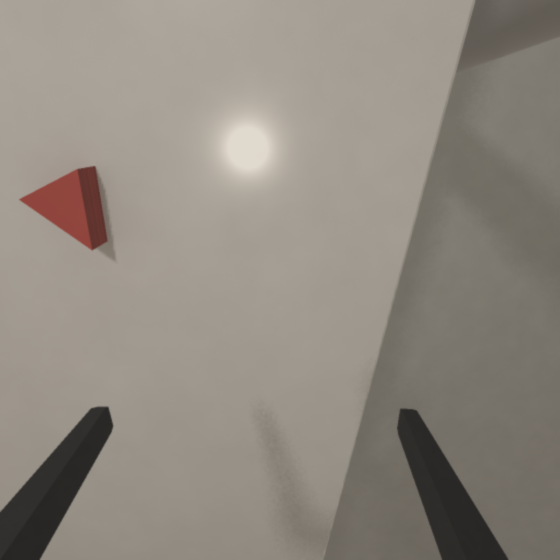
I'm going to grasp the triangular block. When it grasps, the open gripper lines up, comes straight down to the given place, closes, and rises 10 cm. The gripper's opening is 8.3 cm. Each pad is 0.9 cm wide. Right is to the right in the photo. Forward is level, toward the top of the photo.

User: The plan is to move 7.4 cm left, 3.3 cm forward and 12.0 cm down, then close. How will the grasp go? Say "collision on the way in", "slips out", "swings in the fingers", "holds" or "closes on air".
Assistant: collision on the way in
